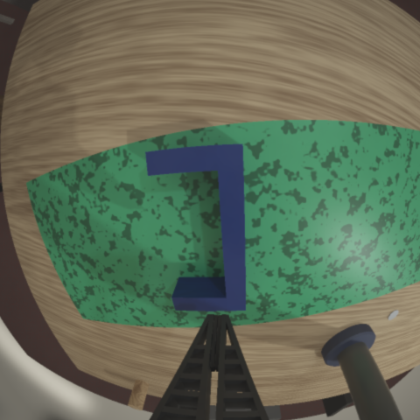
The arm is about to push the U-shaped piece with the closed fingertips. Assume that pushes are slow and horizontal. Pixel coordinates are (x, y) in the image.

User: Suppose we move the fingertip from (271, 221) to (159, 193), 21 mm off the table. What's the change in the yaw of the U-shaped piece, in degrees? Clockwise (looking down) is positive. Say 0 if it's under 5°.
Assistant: -39
